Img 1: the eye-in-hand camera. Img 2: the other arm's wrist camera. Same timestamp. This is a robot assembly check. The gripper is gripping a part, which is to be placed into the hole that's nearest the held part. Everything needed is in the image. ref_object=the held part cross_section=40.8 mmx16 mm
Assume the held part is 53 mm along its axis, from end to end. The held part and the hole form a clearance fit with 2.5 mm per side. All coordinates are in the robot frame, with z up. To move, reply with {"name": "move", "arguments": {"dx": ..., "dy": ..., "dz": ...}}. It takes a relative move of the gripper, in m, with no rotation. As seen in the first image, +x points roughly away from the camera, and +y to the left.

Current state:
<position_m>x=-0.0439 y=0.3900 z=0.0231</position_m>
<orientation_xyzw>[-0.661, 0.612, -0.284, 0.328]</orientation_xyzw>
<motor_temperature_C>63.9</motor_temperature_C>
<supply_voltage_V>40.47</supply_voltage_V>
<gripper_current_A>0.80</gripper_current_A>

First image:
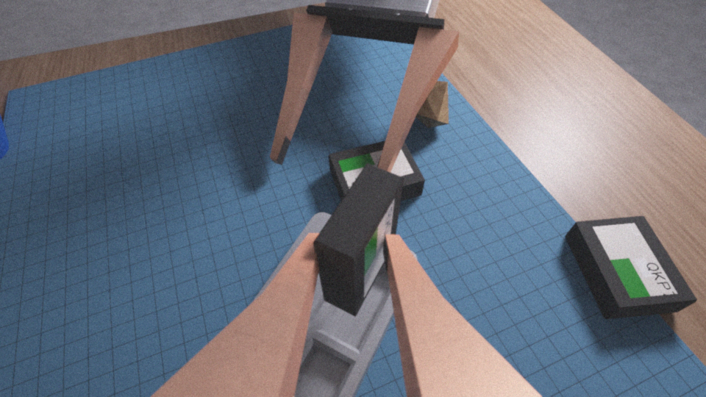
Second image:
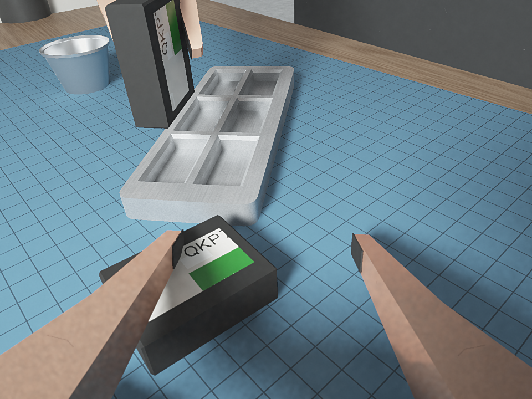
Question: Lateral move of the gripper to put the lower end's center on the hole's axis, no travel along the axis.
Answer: {"name": "move", "arguments": {"dx": -0.0019, "dy": -0.0001, "dz": 0.0000}}
